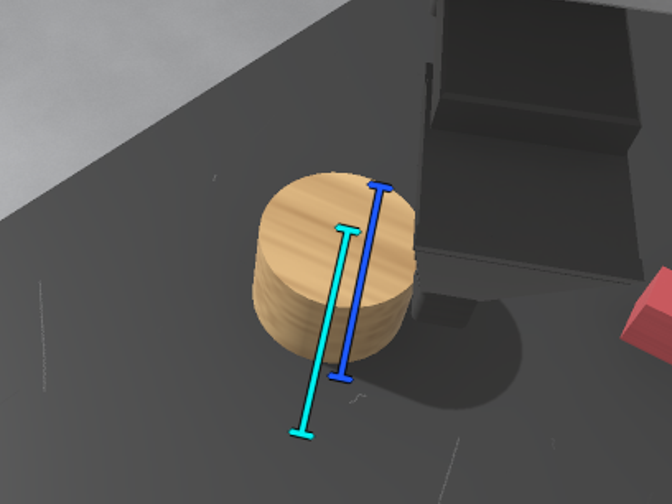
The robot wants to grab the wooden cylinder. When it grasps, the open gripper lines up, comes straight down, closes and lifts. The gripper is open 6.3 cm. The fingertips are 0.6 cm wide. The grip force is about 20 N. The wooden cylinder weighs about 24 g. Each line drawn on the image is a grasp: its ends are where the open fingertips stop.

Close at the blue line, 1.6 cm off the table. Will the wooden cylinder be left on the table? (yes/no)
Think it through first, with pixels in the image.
Open fingertips: [340, 377] and [380, 186]
Way in: clear.
The fingers overlap it by 1.2 cm from their tips.
Width at the pads: 4.1 cm
Once gripped, the pads press on it about 10° from head-on.
Weight: about 24 g
Center of mass: [335, 267], 0.7 cm horizontally from the middle of where it's gripped
The pads can hold that.
Answer: no
